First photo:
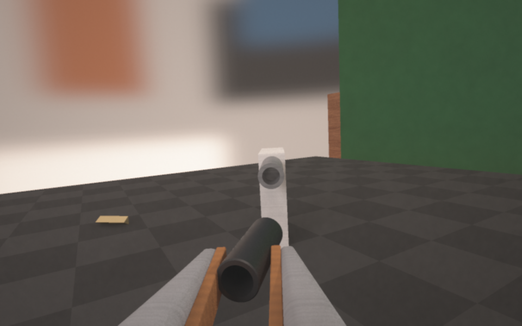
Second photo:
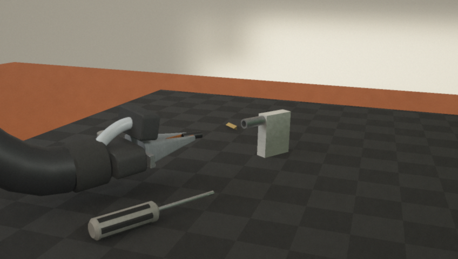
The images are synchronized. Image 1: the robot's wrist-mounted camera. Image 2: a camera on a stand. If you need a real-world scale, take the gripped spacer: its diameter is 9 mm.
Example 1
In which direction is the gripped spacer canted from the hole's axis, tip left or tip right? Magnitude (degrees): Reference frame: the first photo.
right, 11 degrees

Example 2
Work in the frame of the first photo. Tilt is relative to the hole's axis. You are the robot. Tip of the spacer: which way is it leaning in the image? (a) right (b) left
a

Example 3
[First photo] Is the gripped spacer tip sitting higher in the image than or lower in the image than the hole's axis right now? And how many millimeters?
lower, 3.4 mm
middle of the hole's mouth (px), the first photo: [271, 176]
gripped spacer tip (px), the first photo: [266, 233]
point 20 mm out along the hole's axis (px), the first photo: [270, 183]
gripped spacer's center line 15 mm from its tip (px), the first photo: [252, 256]
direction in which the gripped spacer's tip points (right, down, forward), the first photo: [0.23, -0.14, 0.96]
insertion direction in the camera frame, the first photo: [0.04, -0.13, 0.99]
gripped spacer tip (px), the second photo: [201, 134]
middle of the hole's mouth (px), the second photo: [243, 123]
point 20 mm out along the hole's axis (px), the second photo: [233, 125]
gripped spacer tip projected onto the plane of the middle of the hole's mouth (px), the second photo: [243, 126]
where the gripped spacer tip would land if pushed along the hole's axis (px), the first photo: [271, 182]

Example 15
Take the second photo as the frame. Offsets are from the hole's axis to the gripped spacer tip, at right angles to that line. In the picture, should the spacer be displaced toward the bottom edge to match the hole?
No
